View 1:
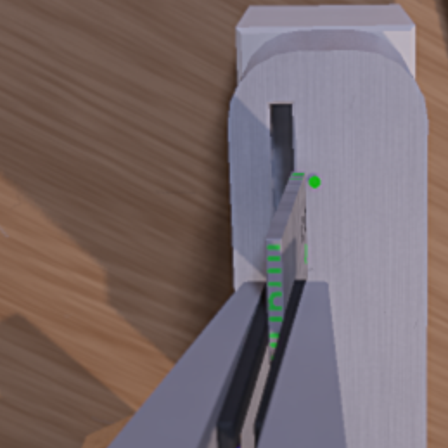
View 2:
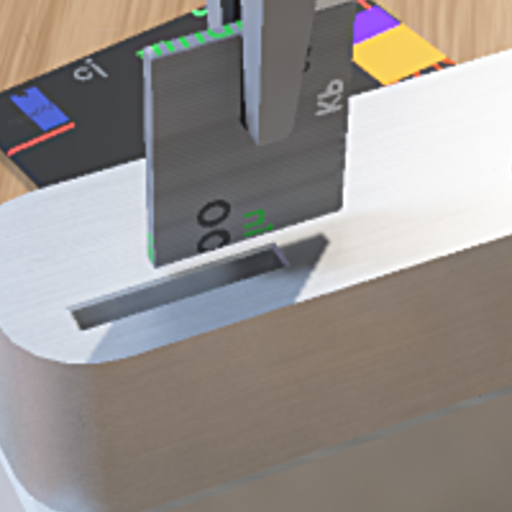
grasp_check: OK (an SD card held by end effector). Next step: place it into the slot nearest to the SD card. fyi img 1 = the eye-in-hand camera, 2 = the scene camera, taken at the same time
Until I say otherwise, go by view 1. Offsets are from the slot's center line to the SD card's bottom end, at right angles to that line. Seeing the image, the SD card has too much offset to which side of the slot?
The right

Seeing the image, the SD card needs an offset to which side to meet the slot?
The left

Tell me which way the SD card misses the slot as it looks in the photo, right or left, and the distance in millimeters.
Right, 3.7 millimeters

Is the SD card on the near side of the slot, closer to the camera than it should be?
No

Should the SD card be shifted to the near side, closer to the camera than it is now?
Yes

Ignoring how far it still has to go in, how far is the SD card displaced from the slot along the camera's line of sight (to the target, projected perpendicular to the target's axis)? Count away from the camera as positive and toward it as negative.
+9.4 mm

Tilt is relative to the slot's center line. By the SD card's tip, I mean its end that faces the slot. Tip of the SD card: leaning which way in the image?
Right

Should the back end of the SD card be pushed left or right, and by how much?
Right, 5°
